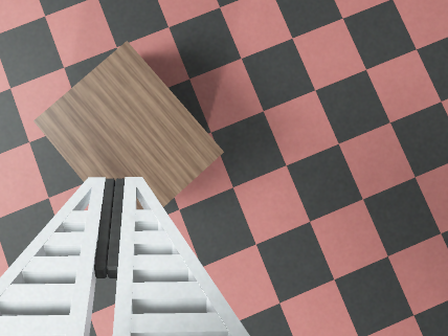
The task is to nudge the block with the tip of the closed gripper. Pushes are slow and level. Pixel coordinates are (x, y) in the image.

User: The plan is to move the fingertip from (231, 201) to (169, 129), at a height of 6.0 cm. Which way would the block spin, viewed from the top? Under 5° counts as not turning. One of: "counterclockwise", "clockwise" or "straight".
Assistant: counterclockwise
